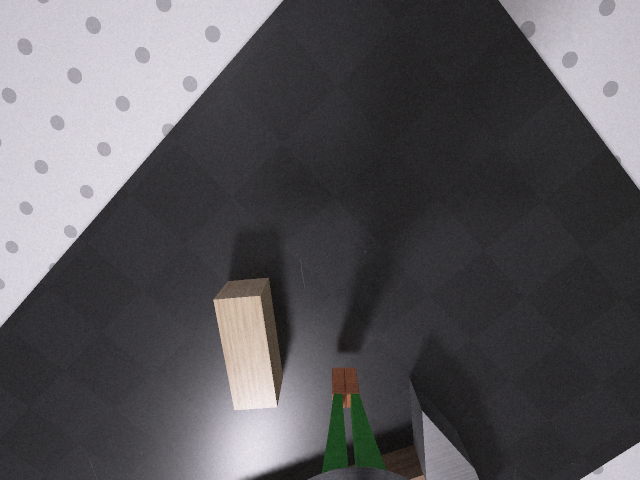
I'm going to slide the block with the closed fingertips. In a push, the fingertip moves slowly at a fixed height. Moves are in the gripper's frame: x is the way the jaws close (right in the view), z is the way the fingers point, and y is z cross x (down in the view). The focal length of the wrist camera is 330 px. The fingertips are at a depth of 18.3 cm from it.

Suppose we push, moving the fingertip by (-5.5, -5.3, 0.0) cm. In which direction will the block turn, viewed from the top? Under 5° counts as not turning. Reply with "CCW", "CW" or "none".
CCW
